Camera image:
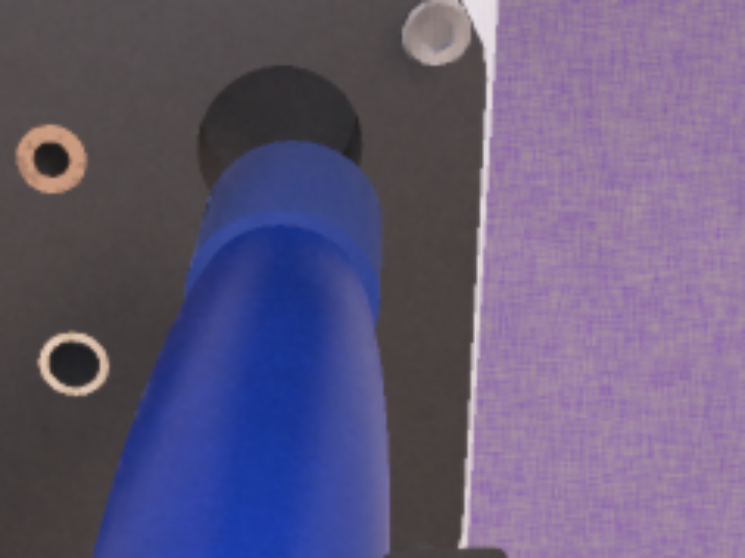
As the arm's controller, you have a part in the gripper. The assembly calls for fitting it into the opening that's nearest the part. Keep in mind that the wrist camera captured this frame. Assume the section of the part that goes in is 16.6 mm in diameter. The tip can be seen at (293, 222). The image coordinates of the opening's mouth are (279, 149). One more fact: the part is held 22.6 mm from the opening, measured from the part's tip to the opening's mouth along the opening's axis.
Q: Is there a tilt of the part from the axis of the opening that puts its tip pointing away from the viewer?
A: No
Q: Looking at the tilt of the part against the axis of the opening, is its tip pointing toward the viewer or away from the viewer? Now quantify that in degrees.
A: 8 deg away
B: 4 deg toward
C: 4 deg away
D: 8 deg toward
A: B
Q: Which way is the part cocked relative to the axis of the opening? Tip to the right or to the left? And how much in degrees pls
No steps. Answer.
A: Right, 5 deg
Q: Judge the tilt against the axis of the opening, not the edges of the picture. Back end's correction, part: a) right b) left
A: a
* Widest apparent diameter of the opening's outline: 166 px
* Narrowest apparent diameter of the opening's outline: 160 px
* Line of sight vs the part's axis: 25 deg
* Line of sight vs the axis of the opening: 18 deg
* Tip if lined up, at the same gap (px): (280, 226)
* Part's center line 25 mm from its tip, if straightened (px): (297, 337)
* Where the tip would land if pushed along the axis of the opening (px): (290, 144)
